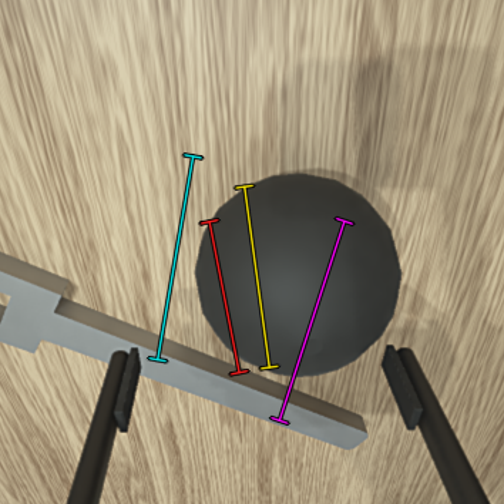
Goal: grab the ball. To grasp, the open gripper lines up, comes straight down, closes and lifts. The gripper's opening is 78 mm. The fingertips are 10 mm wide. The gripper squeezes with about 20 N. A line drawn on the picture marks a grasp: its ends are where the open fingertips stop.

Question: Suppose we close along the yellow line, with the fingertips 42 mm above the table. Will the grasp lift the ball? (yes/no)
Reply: yes
